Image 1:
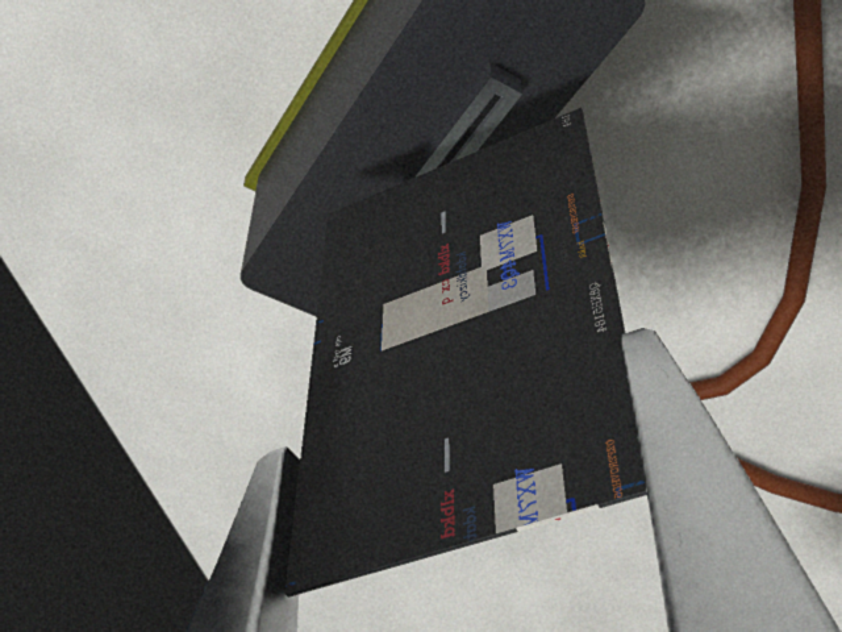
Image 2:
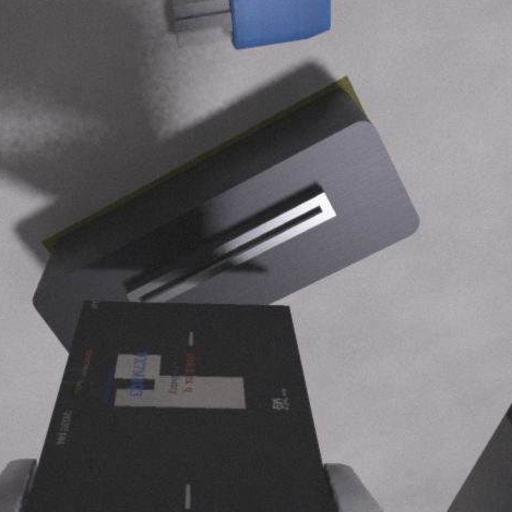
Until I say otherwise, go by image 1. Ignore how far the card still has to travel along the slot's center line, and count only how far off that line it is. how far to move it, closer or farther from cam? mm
farther, 13.9 mm
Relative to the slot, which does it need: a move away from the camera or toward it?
away
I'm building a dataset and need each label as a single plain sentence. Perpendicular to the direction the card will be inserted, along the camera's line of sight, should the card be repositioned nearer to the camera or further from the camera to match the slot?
It should be repositioned further from the camera.
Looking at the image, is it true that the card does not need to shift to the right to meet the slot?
Yes
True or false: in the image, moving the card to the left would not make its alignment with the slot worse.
True
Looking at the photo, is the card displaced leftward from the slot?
No
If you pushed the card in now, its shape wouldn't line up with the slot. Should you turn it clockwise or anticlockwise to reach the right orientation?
Turn it anticlockwise.
